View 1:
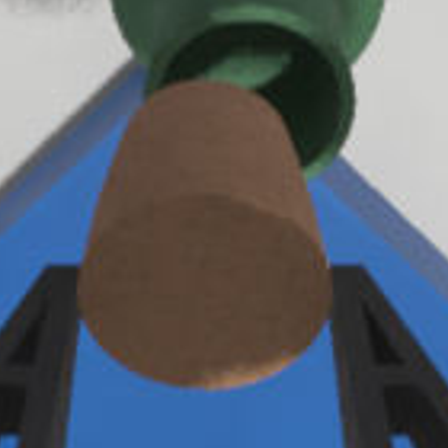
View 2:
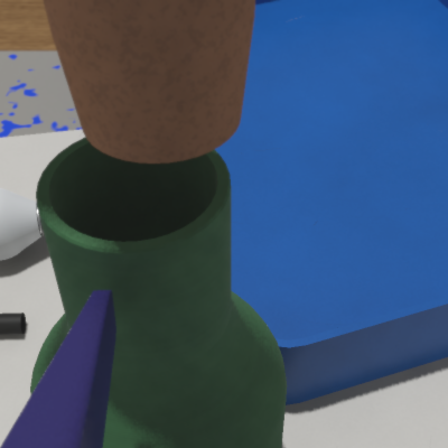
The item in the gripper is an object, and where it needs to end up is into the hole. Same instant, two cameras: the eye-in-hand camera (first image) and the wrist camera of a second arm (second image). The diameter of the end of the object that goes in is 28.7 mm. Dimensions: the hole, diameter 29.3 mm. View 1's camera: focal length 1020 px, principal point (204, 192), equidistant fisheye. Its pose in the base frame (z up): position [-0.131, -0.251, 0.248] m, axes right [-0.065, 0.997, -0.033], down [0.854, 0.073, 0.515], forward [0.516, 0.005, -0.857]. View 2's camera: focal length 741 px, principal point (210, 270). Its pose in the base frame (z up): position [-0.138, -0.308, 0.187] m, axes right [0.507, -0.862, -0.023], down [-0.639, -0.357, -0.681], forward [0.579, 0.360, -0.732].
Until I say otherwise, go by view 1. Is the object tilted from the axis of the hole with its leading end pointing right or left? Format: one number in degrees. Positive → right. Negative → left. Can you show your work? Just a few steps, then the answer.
Leading end at (204, 155)
30 mm back along its center line: (204, 286)
If it were straight, that would be at (196, 277)
The difference has a component of 8.3 px right
At about 8.31 px/mm, that's 8.3 / 8.31 = 1.0 mm
Its back end leans asin(1.0 / 30) = 2° that way, so its leading end points left
Answer: -2
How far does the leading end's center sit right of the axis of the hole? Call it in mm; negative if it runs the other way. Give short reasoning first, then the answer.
Leading end at (204, 155), hole at (249, 106)
Gap along the axis ≈ 15.3 mm
Pushed straight in, it lands at (207, 109)
Its miss has a component of 41.5 px left
Scale that way ≈ 6.34 px/mm
Offset = 41.5 / 6.34 = 6.5 mm
Answer: -6.5
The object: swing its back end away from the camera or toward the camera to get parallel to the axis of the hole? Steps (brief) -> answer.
Leading end at (204, 155)
30 mm back along its center line: (204, 286)
If it were straight, that would be at (196, 277)
The difference has a component of 9.3 px away from the camera
At about 6.71 px/mm, that's 9.3 / 6.71 = 1.4 mm
Its back end leans asin(1.4 / 30) = 3° that way, so its leading end points toward the camera
Answer: Toward
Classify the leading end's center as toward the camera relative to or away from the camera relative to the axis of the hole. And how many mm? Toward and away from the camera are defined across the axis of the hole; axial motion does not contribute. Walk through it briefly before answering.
View 1: leading end at (204, 155), hole at (249, 106)
View 2: leading end at (161, 116), hole at (133, 182)
Let g be the gap along the axis, d the offset away from view 1's camera, and s the offset to the right in view 1
s ≈ -6.5 mm
In view 1 it looks 7.1 mm out along the axis: 0.44 g + 0.9 d + 0.04 s = 7.1
In view 2 it looks 9.6 mm out along the axis: 0.77 g + 0.52 d + 0.38 s = 9.6
Solving: g = 15.2 mm, d = 0.8 mm
Answer: Away, 0.8 mm
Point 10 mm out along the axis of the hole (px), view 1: (249, 136)
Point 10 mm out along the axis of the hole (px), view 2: (127, 135)
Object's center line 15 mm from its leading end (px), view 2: (153, 25)
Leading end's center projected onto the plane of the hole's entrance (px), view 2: (167, 190)
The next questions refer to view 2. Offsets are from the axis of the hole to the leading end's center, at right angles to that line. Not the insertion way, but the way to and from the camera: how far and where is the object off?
3.2 mm too close to the camera
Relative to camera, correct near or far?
Far
